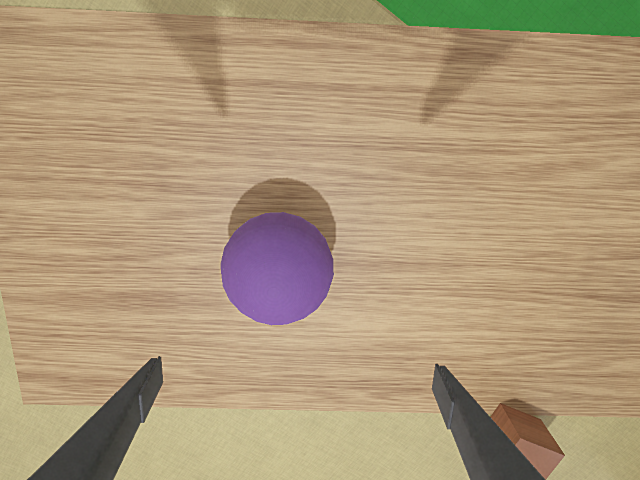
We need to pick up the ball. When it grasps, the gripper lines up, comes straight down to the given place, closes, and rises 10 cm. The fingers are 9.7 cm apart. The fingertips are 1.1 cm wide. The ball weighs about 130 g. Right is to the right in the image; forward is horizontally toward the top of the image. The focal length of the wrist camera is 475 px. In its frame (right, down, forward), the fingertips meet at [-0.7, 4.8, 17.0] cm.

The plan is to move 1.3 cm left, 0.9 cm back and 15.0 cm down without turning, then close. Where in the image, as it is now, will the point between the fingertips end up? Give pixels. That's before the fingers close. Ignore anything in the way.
[284, 250]

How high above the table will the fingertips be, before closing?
3.3 cm

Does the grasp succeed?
Yes
